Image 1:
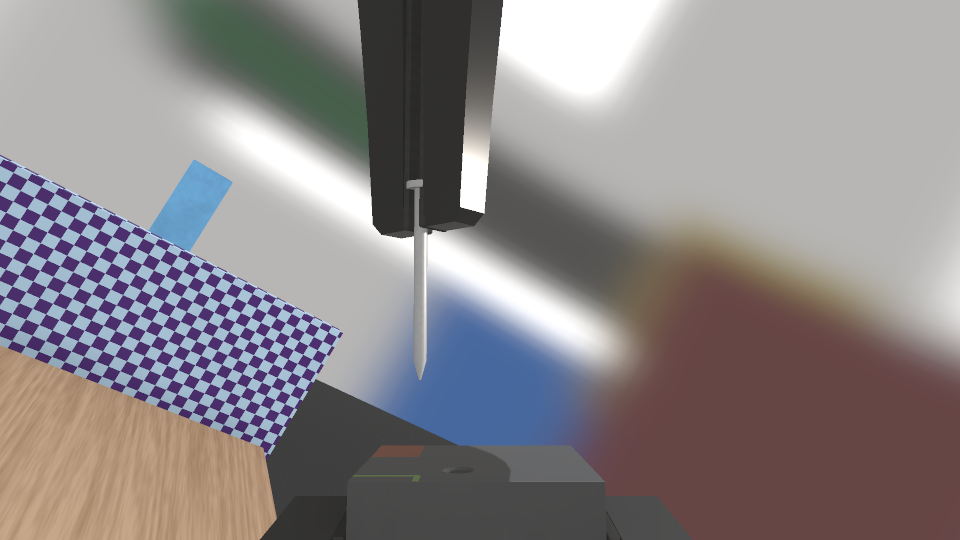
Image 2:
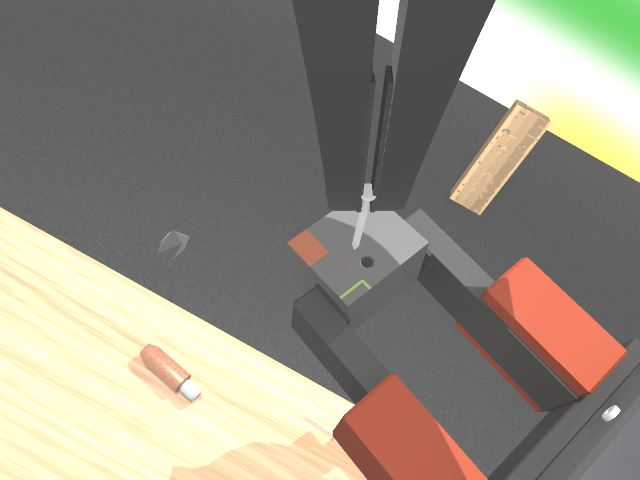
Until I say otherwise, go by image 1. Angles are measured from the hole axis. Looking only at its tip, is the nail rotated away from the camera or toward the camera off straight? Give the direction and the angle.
Away from the camera, 4.9°
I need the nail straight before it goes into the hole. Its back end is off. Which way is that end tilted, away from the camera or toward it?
Toward the camera.
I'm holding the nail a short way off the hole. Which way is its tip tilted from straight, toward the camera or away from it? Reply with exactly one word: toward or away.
away
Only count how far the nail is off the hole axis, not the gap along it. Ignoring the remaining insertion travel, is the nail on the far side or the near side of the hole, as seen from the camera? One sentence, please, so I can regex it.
It is on the far side.
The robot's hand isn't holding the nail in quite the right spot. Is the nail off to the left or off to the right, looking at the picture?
It's off to the left.
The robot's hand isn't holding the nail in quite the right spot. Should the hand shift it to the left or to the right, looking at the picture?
It should shift it to the right.
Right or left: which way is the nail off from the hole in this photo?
It's off to the left.
